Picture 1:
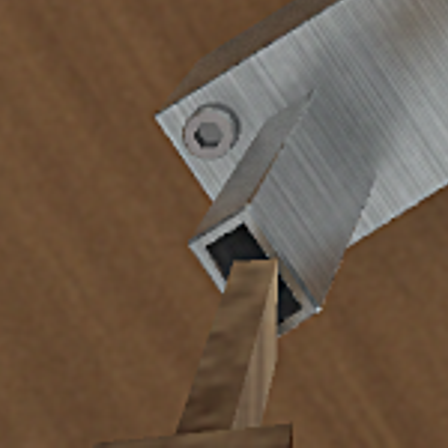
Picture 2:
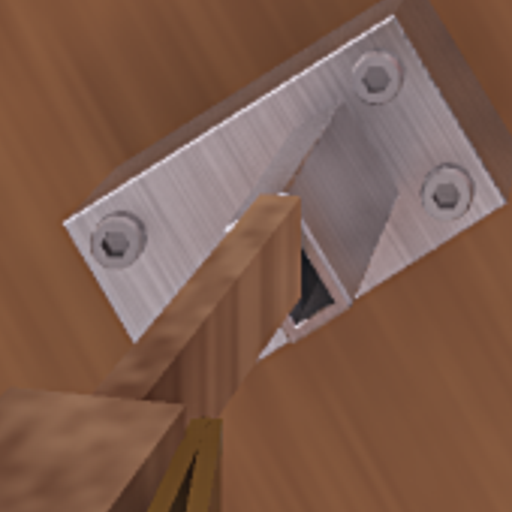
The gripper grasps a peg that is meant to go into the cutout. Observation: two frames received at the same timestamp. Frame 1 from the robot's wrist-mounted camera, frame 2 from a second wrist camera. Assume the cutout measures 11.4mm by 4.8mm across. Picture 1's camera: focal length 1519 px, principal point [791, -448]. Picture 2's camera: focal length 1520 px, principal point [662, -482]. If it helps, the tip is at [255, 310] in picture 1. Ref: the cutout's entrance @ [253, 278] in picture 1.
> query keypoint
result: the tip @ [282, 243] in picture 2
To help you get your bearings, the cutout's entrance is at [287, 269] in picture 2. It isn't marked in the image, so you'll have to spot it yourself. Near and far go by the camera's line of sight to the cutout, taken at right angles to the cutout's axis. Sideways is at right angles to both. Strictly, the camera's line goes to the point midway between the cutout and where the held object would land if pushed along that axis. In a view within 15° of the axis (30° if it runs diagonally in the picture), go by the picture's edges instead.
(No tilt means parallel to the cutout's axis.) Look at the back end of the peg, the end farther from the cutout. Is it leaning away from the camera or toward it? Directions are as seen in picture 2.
Away

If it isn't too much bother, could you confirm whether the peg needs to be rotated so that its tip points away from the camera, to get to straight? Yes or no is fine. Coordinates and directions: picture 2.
Yes

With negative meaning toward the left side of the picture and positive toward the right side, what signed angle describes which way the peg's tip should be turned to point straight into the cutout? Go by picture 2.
-5°

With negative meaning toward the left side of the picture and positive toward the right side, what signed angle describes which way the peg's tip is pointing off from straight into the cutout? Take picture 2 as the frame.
+5°

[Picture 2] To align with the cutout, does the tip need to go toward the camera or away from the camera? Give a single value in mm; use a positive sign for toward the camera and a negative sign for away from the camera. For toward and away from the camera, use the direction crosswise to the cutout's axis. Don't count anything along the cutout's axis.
-3

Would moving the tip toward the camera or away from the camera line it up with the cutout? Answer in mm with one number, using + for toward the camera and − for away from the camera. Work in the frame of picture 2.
-3

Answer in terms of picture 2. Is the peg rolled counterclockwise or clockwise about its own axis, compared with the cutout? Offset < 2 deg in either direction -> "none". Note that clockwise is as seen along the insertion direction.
Clockwise

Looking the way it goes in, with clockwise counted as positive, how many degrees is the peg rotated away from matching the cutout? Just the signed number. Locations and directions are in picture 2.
+33

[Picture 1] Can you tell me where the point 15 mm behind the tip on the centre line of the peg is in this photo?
[235, 379]

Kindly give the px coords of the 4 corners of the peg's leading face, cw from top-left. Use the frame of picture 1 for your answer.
[238, 264], [274, 261], [272, 356], [236, 360]

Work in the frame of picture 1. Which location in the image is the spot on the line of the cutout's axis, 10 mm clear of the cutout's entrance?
[225, 330]

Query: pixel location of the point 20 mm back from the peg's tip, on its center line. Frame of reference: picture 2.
[201, 349]

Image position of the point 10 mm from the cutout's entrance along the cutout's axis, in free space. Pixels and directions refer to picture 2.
[264, 312]

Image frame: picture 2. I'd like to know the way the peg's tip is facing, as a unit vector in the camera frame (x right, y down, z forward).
[0.14, -0.03, 0.99]

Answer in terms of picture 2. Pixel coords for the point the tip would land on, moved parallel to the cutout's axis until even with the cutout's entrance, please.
[284, 239]

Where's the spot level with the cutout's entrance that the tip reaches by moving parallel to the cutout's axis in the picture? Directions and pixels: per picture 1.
[257, 306]

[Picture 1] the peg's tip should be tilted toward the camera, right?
yes

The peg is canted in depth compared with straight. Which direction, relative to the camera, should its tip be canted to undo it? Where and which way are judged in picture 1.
Toward the camera
